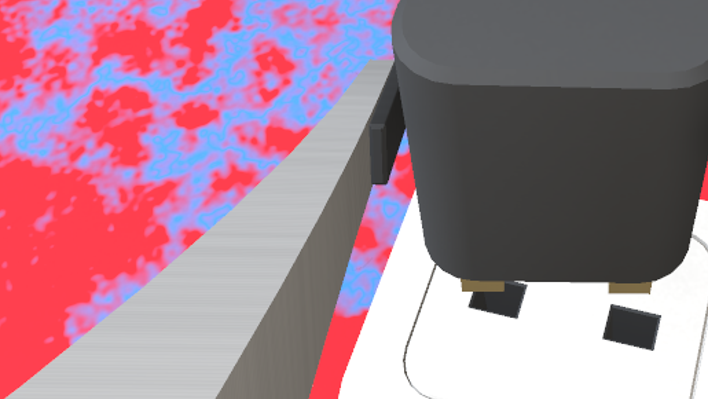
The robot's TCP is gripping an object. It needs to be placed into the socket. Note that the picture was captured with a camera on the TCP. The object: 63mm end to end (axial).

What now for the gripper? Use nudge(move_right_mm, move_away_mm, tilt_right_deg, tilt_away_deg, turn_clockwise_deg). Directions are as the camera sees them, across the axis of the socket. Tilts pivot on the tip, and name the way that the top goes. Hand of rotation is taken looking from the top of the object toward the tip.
nudge(0.9, -0.8, -3, -2, 14)

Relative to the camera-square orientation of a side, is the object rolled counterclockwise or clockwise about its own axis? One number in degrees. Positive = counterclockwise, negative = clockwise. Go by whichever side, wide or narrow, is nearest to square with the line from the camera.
0
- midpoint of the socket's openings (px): (564, 311)
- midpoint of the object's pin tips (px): (556, 281)
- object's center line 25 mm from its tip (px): (558, 198)
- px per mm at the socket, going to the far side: 6.1
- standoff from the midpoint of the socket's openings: 9.8 mm
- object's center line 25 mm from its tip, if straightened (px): (550, 205)
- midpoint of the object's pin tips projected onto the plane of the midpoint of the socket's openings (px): (558, 307)
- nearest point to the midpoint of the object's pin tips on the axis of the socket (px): (562, 286)
